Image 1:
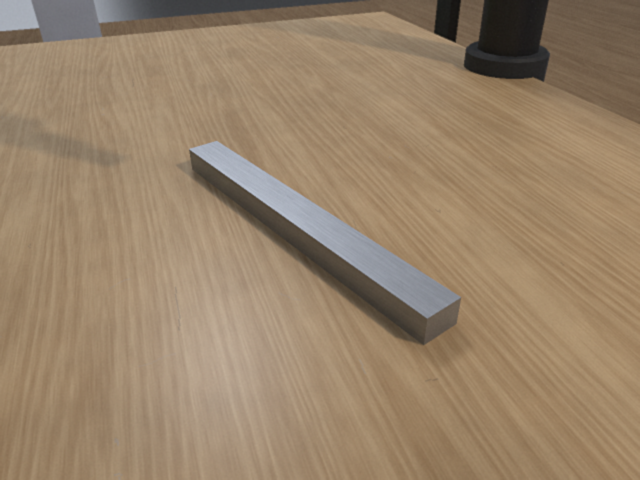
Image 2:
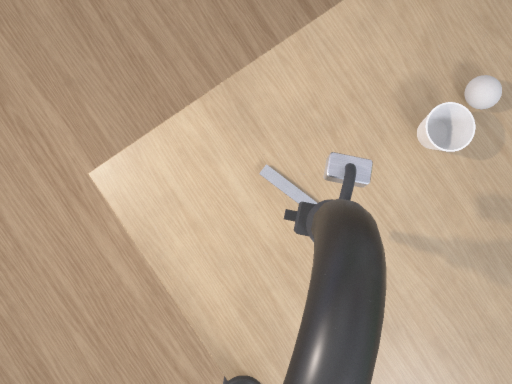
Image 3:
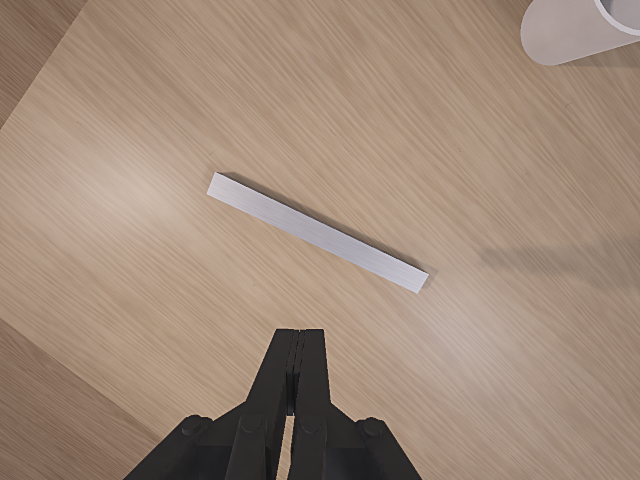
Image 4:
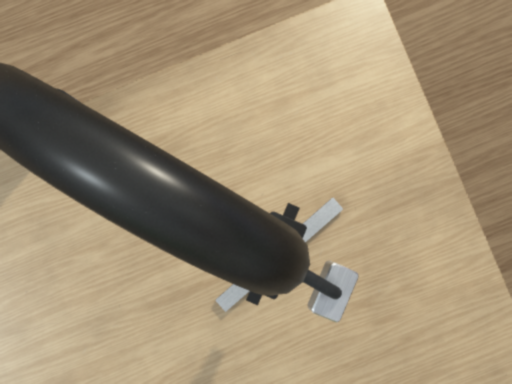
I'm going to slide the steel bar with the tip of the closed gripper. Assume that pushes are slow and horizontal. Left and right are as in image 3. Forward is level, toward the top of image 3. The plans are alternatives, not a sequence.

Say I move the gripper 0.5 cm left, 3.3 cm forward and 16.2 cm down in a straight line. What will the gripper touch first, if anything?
The steel bar

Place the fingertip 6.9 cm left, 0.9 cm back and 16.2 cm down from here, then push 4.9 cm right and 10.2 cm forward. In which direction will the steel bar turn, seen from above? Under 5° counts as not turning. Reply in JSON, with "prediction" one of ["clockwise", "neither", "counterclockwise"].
{"prediction": "clockwise"}

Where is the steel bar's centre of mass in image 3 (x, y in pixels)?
(320, 233)

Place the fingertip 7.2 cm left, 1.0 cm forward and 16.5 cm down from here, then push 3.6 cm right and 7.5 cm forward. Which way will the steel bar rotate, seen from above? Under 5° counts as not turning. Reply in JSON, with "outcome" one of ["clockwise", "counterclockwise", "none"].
{"outcome": "clockwise"}

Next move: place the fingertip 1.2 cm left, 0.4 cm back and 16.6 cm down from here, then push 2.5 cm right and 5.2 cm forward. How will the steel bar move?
It slides, and turns clockwise by about 15° (seen from above).

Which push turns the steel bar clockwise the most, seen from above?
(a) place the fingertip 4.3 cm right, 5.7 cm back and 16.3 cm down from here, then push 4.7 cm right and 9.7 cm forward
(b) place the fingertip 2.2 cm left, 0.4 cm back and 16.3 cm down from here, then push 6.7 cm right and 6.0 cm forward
(b)

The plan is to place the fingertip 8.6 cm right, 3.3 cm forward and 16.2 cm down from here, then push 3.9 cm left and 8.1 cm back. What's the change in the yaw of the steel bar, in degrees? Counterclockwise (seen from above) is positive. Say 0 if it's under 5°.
-29

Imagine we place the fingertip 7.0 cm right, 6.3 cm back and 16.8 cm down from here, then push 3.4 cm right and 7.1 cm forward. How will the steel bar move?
It slides, and turns counterclockwise by about 20° (seen from above).

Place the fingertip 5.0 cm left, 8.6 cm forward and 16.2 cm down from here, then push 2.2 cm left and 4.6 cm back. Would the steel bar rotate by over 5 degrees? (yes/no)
yes

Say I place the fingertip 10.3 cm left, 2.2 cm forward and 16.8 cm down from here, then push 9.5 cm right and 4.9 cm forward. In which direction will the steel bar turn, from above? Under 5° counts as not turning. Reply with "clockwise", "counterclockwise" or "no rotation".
clockwise
